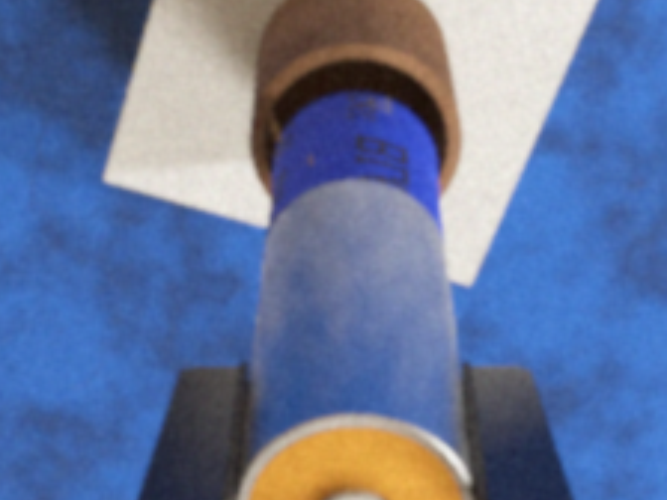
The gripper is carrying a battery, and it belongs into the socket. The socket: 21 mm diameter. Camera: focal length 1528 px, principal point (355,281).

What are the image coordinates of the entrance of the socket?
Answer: (356,144)
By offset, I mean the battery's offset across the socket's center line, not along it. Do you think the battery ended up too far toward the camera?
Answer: No
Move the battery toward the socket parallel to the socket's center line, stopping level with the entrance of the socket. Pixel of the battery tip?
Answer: (355,165)
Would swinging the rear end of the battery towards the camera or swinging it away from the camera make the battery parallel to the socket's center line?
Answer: Away
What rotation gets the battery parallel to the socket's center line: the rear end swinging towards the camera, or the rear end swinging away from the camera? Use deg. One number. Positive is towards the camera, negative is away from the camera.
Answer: -2
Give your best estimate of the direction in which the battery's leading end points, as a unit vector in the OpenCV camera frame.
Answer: [0.00, -0.48, 0.88]
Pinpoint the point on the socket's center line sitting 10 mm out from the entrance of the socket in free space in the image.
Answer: (357,184)
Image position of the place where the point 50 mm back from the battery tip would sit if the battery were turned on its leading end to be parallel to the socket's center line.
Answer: (365,428)
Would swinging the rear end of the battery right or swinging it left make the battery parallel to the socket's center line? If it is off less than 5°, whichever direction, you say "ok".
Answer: ok
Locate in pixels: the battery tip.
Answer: (355,167)
